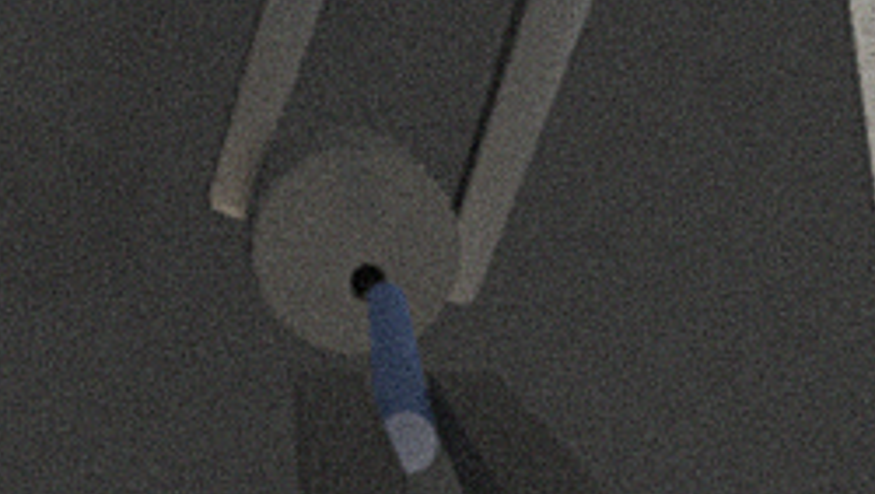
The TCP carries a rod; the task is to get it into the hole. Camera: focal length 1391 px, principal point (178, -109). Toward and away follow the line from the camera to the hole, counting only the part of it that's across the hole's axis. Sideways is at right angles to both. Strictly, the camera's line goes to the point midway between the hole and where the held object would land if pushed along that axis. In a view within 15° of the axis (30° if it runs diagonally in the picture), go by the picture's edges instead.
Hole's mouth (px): (368, 283)
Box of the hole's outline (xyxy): [349, 264, 387, 302]
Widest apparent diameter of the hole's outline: 38 px
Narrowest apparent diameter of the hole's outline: 37 px
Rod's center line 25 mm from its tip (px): (393, 346)
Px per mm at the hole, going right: 6.7
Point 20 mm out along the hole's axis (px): (390, 327)
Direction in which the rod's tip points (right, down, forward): [0.12, 0.09, 0.99]
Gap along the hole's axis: 20.7 mm
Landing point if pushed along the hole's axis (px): (364, 259)
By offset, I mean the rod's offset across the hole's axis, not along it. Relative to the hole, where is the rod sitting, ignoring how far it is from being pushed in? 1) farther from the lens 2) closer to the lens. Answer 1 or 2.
2
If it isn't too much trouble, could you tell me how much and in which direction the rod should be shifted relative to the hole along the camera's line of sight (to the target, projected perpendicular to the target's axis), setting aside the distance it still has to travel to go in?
3.4 mm away from the camera
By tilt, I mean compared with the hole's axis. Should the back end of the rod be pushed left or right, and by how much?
Right, 4°
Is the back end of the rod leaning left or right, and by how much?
Left, 4°
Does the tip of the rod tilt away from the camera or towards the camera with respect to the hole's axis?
Away
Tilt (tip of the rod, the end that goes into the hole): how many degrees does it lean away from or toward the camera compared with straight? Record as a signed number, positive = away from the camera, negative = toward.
9°
